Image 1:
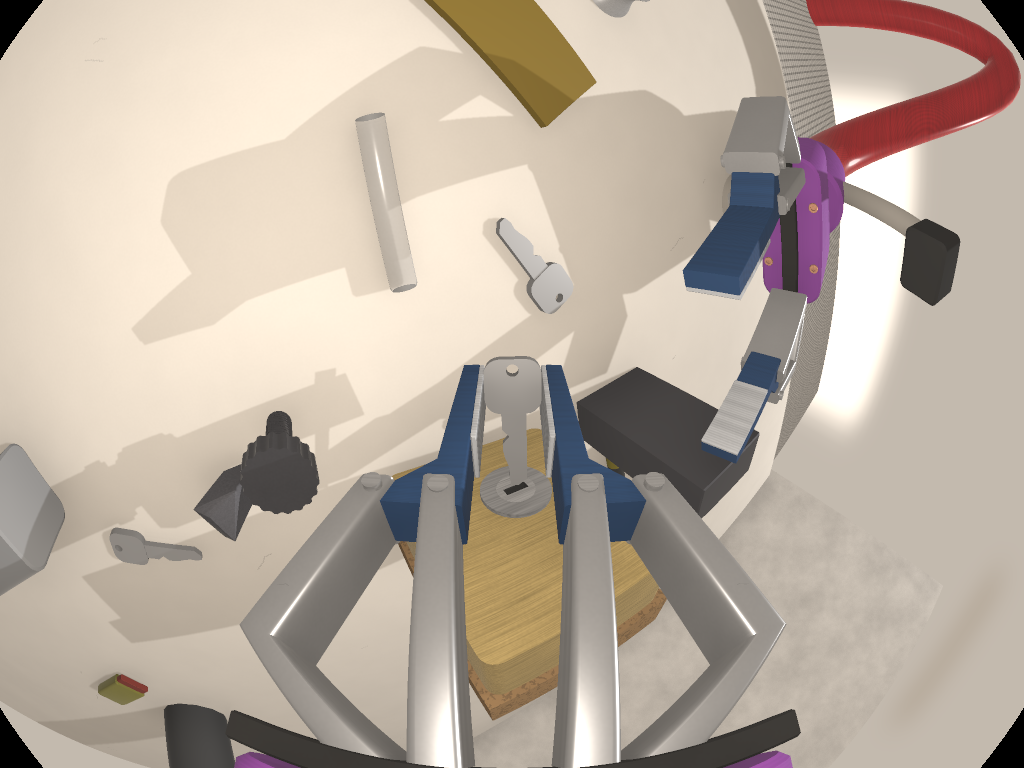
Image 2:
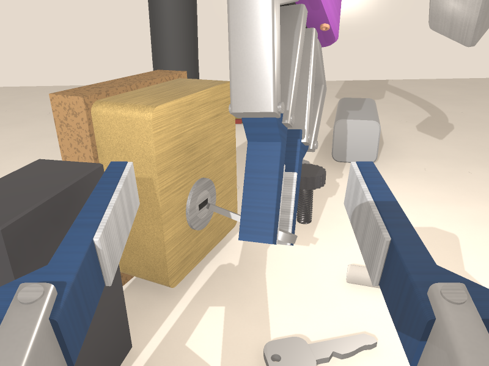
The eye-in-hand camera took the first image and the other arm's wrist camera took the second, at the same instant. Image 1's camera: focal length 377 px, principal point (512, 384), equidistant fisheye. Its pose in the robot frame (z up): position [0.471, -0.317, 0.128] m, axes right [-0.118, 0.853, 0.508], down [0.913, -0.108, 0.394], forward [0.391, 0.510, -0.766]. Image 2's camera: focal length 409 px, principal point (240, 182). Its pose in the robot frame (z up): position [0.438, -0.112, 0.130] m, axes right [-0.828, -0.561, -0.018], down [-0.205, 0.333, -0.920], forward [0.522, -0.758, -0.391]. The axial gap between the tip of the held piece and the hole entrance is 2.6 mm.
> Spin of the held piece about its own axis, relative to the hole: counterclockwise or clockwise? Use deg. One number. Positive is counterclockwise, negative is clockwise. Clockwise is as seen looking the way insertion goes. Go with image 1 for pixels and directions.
-31
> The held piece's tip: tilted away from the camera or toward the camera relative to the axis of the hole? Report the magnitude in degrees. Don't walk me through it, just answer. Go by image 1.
toward, 9 degrees
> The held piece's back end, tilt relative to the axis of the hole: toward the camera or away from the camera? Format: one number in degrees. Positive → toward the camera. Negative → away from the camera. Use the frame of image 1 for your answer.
-9
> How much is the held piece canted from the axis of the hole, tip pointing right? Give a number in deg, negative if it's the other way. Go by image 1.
1
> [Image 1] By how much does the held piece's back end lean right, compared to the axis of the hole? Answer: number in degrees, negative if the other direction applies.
-1
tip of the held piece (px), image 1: (515, 482)
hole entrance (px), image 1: (515, 488)
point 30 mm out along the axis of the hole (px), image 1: (515, 419)
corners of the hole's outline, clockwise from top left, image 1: (503, 490), (523, 481), (528, 486), (507, 495)
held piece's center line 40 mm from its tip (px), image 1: (512, 376)
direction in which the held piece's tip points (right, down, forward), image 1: [0.03, 0.95, 0.32]
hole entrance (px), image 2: (203, 204)
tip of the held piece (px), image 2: (208, 205)
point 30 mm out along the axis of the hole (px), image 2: (258, 215)
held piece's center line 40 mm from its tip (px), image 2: (281, 234)
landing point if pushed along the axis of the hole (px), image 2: (203, 204)
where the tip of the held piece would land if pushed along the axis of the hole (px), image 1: (515, 487)
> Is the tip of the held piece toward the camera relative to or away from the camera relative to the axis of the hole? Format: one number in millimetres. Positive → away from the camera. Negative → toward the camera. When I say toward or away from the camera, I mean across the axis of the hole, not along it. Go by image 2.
0
